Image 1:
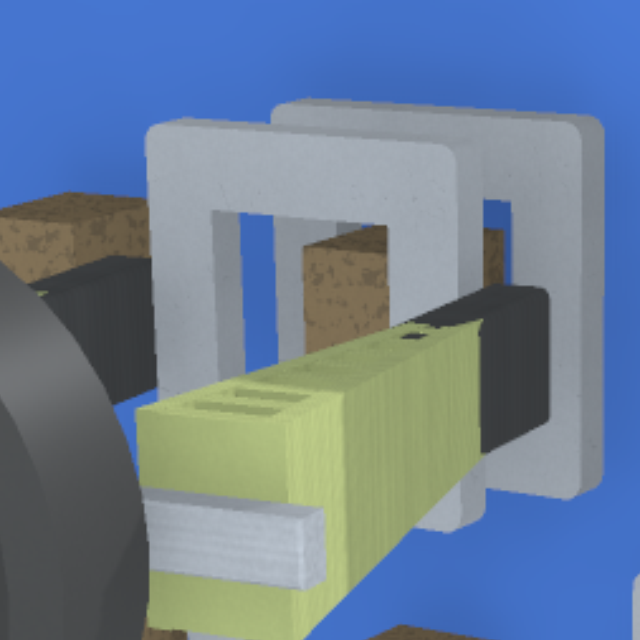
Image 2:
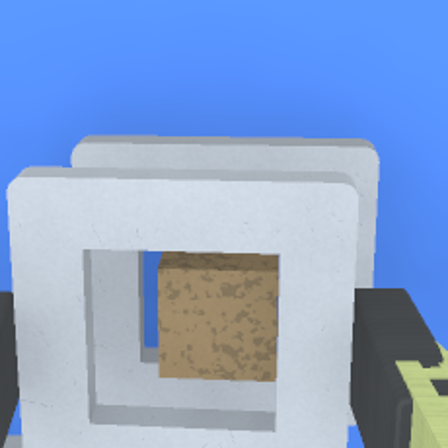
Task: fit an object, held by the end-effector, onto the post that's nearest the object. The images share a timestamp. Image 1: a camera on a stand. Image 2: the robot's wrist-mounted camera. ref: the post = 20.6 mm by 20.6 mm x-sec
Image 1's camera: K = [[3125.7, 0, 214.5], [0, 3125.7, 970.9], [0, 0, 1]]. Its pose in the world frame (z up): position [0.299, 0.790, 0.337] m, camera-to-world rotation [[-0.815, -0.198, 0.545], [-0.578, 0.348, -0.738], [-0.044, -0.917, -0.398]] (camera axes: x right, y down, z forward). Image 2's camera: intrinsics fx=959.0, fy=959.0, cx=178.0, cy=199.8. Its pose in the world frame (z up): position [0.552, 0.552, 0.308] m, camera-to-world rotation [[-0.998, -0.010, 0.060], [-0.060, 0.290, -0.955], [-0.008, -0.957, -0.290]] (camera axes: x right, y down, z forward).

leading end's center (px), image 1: (328,317)
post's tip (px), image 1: (359,321)
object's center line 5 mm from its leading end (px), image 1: (308,324)
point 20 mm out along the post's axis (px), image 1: (280,347)
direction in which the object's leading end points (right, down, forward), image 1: [0.61, -0.34, 0.72]
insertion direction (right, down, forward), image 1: [0.61, -0.34, 0.72]
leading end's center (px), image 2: (184,325)
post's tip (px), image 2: (217,326)
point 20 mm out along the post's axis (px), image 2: (210,380)
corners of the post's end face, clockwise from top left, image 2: (157,268), (278,271), (276,381), (159,377)
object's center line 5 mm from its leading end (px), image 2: (182,337)
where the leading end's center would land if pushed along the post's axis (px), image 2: (184,324)
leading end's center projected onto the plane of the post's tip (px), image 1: (329,317)
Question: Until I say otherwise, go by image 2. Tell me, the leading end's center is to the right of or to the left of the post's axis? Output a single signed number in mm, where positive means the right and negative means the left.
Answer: -5.6
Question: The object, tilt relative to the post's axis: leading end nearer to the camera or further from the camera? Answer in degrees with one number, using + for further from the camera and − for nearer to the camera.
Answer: 0
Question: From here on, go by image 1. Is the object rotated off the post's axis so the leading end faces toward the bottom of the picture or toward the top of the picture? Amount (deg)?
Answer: 0°
